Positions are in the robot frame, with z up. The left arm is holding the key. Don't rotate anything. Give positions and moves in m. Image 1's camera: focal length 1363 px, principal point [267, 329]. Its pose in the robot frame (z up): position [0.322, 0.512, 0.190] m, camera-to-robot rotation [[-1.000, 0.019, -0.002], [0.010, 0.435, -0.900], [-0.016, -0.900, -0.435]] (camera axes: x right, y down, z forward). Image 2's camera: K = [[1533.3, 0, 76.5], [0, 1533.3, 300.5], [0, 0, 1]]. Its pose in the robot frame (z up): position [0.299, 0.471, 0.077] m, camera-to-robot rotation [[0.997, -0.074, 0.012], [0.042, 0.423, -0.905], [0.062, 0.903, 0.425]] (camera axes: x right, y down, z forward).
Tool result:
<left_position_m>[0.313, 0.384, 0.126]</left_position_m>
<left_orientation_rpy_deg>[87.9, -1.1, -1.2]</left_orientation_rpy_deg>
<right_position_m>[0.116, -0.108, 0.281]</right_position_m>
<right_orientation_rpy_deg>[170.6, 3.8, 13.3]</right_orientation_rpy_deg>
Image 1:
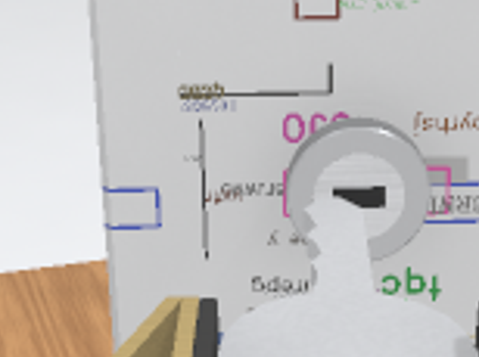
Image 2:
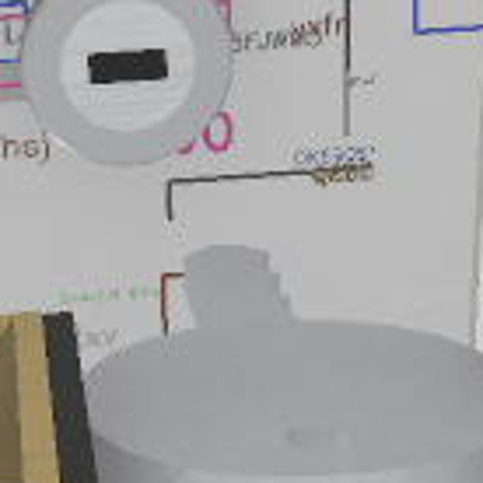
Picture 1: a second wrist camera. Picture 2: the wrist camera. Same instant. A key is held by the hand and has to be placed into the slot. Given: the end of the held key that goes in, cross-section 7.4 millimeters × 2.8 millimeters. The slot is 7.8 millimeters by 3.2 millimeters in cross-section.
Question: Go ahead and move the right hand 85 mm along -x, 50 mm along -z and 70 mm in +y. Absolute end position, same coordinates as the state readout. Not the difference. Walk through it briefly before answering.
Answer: Now at [0.116, -0.108, 0.281]
Move by [-0.085, 0.070, -0.050]
x: 0.116 - 0.085 = 0.031
y: -0.108 + 0.070 = -0.038
z: 0.281 - 0.050 = 0.231
=> [0.031, -0.038, 0.231]
